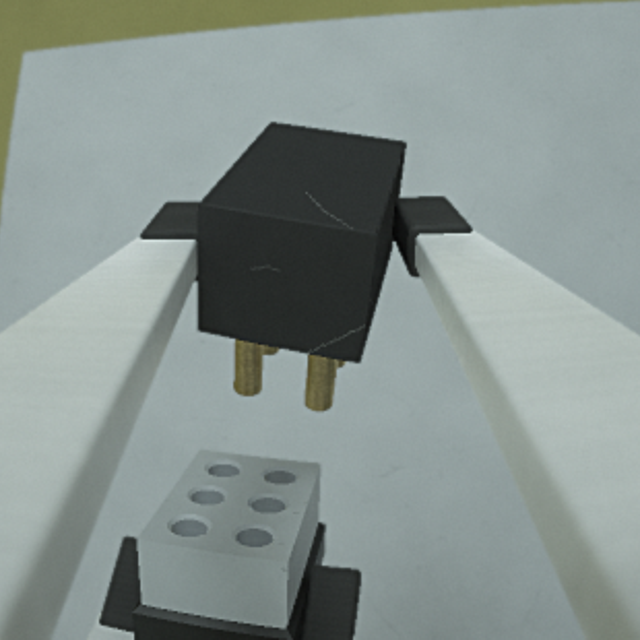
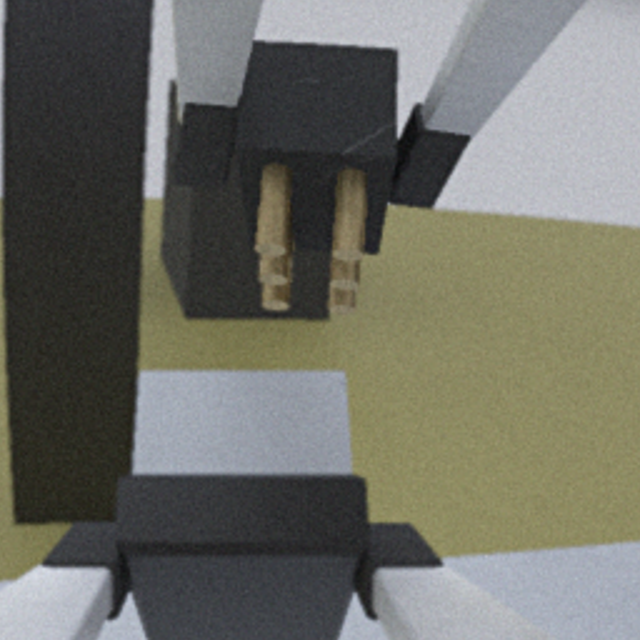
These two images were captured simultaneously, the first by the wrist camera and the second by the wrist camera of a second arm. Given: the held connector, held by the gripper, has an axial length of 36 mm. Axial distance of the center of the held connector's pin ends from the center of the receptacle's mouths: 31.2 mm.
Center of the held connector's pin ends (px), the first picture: (299, 354)
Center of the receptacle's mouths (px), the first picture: (237, 499)
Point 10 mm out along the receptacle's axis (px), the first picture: (237, 454)
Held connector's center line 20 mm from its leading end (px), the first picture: (307, 257)
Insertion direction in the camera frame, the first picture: [-0.03, 1.00, 0.05]
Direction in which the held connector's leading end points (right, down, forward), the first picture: [-0.08, 0.93, 0.35]
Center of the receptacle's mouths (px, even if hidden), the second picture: (242, 444)
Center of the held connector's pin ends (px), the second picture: (309, 282)
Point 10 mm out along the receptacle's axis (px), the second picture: (242, 387)
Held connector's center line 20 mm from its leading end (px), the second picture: (316, 177)
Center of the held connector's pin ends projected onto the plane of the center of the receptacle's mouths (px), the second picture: (317, 445)
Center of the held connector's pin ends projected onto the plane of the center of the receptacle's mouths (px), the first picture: (295, 505)
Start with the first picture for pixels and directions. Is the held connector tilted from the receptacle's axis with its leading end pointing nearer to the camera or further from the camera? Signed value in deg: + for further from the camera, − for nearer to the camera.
+18
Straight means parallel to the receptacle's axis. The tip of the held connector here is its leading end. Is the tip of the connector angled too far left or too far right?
Too far left
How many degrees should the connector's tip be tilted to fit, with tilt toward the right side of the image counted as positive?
2°
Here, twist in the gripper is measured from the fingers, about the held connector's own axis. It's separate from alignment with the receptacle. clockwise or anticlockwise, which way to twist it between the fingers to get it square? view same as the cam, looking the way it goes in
anticlockwise
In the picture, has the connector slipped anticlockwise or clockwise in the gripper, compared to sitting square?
clockwise
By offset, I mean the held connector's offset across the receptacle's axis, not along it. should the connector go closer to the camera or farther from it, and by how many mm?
farther from the camera, 1.9 mm
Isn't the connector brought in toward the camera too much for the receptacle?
Yes
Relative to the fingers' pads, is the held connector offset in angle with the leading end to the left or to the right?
Left
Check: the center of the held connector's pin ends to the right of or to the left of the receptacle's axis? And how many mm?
Right, 10.9 mm
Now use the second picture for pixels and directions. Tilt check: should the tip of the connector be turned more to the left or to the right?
right
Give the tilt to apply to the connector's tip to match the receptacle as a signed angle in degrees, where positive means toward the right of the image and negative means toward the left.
+6°
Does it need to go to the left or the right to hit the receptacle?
left
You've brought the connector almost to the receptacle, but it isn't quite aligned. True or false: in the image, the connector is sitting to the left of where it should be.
False
